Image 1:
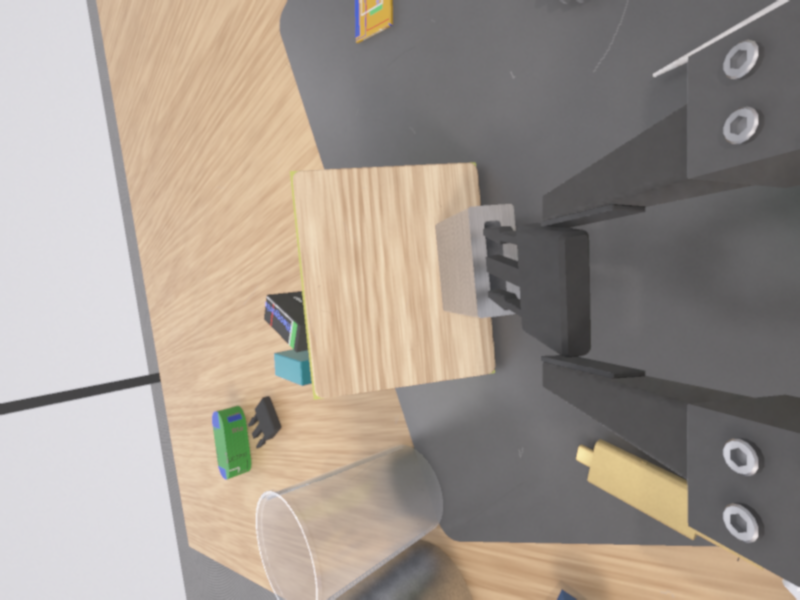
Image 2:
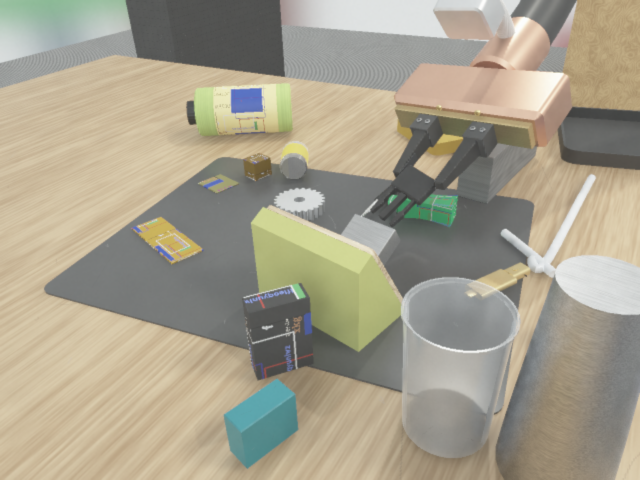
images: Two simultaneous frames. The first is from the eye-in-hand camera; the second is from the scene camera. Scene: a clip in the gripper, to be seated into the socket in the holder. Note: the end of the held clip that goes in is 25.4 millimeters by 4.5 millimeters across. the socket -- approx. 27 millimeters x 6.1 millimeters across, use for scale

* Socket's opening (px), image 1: [495, 260]
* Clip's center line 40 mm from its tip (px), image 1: [559, 290]
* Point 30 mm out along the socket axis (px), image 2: [398, 196]
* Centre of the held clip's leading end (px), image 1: [492, 262]
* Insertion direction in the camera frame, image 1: [-0.20, -0.01, 0.98]
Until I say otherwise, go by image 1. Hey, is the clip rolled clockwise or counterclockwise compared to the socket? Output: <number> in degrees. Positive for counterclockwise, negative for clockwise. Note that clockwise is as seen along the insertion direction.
4
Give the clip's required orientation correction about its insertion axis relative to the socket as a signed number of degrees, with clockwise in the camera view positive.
4°
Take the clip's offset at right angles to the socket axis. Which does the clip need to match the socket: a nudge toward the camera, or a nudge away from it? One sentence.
It needs a nudge away from the camera.
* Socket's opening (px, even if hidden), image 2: [377, 227]
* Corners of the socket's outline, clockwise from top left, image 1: [483, 221], [500, 219], [507, 299], [491, 301]
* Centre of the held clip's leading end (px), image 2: [381, 218]
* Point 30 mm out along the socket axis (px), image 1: [540, 254]
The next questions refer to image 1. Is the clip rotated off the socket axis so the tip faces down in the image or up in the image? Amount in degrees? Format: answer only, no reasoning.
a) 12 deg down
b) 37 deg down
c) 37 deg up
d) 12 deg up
d
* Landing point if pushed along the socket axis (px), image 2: [376, 224]
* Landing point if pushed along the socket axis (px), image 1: [484, 263]
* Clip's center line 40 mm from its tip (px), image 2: [417, 181]
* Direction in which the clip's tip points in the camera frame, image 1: [-0.22, -0.22, 0.95]
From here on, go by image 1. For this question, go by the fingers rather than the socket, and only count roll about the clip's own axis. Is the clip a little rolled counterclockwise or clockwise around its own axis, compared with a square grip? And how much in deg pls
Counterclockwise, 10 deg
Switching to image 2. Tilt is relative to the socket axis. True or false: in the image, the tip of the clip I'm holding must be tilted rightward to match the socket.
True
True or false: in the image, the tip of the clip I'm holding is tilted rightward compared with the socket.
False
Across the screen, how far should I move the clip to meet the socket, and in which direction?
1.5 mm to the right
